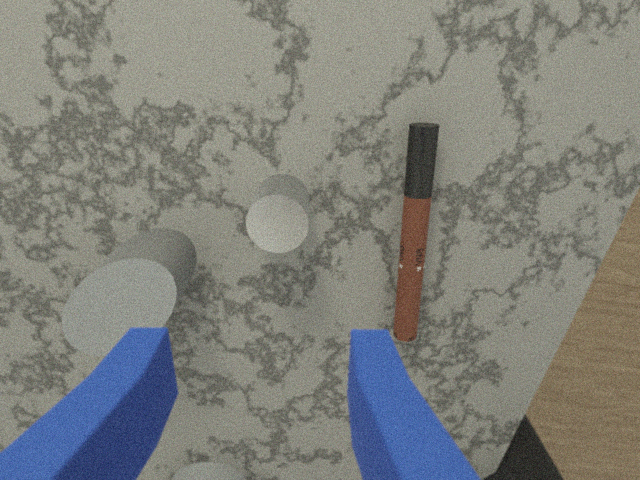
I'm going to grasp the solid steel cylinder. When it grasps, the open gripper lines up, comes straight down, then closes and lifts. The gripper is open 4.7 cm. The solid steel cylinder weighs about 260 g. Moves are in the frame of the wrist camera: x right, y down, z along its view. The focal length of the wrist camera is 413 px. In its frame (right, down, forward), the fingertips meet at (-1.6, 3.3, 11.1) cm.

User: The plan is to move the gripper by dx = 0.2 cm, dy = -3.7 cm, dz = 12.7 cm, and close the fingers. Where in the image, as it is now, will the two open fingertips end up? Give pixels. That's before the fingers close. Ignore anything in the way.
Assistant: (256, 233) and (337, 234)

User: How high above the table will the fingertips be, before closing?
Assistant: 2.0 cm

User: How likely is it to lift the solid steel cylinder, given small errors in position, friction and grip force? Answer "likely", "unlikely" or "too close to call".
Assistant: too close to call

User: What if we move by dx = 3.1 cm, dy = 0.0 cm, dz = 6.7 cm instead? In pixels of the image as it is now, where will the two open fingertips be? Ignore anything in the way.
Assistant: (300, 316) and (410, 317)

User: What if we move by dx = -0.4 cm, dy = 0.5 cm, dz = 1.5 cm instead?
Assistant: (176, 363) and (331, 364)

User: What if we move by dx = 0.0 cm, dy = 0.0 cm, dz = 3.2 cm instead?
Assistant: (206, 335) and (342, 336)

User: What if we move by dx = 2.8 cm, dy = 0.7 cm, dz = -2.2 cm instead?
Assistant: (269, 423) and (486, 424)
